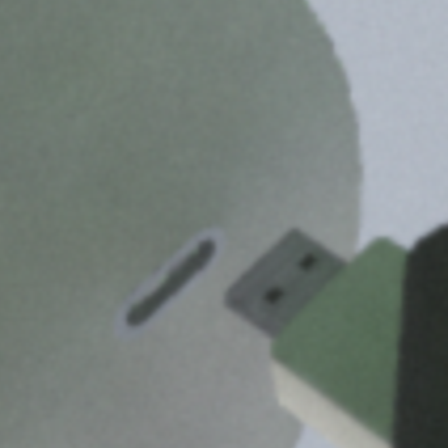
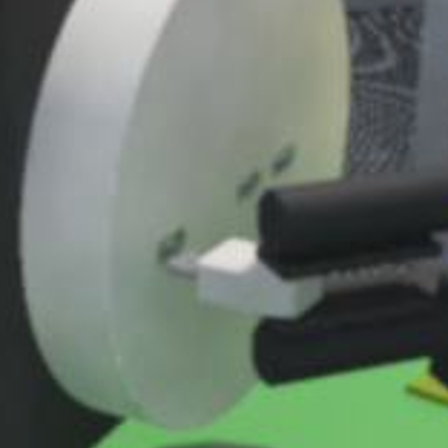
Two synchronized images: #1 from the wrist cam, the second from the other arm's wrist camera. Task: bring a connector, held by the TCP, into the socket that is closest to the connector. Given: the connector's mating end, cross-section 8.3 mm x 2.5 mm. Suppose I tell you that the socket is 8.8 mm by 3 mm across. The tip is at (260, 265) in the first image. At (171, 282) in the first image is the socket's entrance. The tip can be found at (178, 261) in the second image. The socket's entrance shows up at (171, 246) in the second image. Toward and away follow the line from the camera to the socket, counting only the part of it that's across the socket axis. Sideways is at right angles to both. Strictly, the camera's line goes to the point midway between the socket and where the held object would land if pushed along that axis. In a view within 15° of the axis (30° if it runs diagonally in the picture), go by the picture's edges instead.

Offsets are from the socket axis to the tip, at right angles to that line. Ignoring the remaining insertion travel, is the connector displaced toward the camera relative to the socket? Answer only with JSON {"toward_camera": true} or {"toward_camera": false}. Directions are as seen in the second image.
{"toward_camera": true}
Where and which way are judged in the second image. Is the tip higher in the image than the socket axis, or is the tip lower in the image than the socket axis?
lower
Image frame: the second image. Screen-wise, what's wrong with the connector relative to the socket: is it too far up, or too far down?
It's too far down on the screen.
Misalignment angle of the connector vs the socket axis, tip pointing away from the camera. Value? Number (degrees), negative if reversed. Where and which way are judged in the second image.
+2
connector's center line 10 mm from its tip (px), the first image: (359, 335)
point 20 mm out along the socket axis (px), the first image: (367, 433)
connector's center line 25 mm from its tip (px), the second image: (307, 290)
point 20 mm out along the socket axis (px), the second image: (272, 270)
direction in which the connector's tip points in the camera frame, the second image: [-0.87, -0.26, 0.43]
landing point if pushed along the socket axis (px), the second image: (156, 256)
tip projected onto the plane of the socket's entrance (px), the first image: (221, 237)
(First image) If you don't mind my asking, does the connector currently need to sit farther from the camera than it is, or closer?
closer
